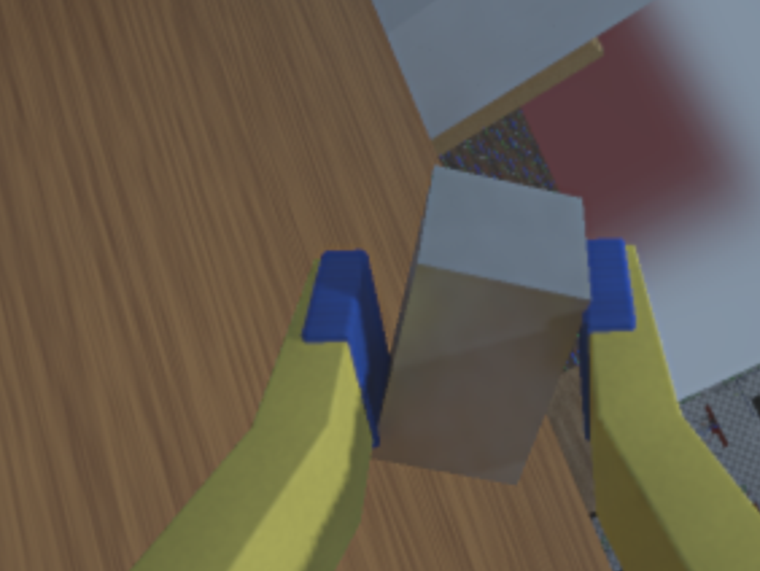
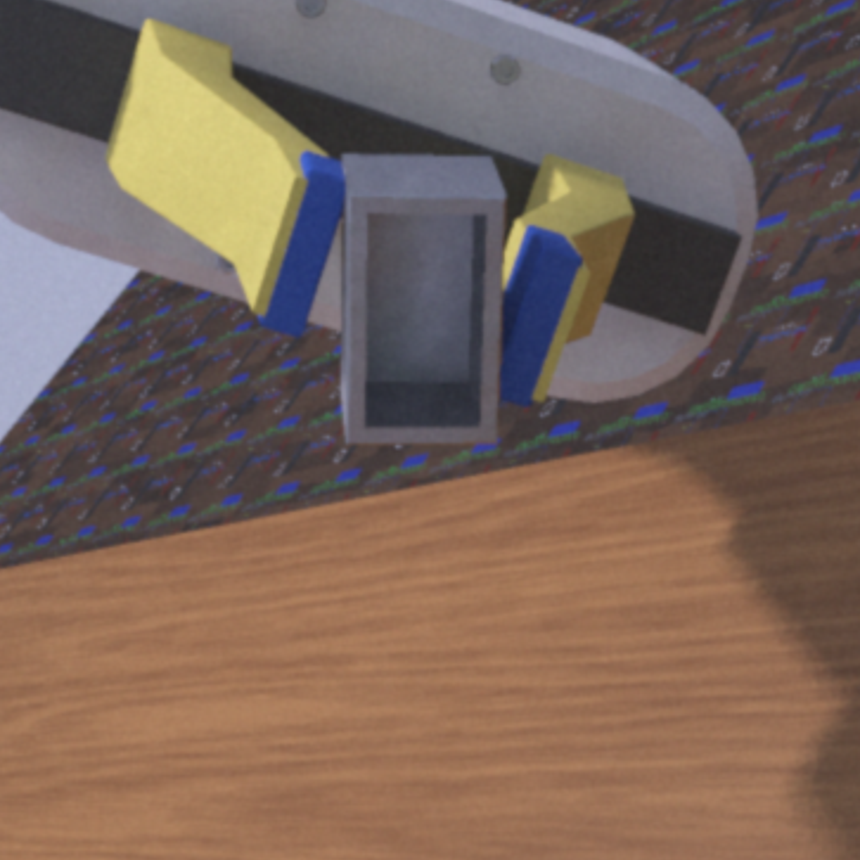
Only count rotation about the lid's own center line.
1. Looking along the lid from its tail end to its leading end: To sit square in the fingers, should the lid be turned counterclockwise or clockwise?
counterclockwise
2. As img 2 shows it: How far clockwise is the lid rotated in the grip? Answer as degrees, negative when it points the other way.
-17.8
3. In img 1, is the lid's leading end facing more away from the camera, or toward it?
away
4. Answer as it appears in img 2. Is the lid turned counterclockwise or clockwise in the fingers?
counterclockwise
